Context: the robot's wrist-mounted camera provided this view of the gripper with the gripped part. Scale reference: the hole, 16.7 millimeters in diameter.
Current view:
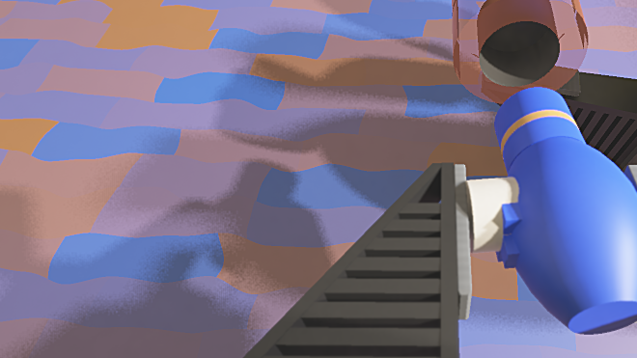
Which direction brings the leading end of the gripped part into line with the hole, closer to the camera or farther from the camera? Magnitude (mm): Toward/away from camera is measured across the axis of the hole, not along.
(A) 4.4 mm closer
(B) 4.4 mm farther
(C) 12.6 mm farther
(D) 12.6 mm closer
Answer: A
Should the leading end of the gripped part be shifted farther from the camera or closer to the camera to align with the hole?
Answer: Closer
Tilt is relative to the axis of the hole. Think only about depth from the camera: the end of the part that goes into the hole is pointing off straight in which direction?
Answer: Away from the camera
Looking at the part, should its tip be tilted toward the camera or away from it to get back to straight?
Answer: toward
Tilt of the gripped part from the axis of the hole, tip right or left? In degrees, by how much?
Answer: 8 degrees left
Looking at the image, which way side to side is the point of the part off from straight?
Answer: Left
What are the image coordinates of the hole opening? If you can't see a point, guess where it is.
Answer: (518, 56)
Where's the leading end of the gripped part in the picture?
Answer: (529, 117)
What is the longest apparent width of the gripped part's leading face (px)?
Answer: 71
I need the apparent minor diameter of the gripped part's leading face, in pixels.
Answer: 52
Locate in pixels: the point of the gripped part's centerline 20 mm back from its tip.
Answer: (557, 189)
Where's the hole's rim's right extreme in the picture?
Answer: (559, 47)
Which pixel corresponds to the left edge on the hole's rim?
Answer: (479, 65)
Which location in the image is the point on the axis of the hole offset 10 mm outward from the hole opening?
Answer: (523, 90)
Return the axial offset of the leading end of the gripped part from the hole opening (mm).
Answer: 13.1
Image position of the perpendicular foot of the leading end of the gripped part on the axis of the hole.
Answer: (525, 102)
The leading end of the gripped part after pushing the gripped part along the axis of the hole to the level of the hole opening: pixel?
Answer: (523, 72)
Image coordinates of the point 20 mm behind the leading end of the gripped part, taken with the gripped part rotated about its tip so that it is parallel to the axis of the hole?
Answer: (541, 201)
